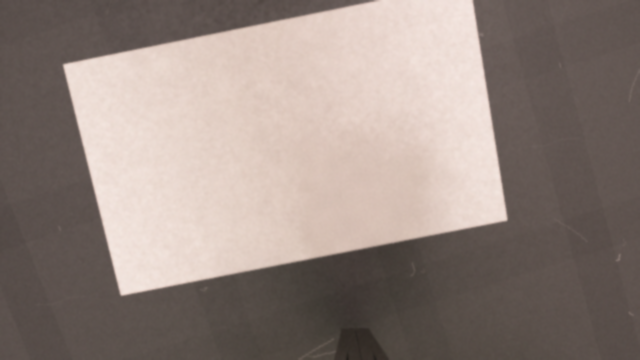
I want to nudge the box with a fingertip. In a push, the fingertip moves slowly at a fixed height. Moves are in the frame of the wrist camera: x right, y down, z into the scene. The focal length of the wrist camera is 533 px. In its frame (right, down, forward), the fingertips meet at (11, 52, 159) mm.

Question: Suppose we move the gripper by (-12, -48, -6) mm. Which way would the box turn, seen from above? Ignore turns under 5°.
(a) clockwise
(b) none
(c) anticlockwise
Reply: b

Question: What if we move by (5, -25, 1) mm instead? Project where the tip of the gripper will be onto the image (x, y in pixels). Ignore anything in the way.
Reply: (372, 270)

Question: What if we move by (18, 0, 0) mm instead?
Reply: (416, 353)
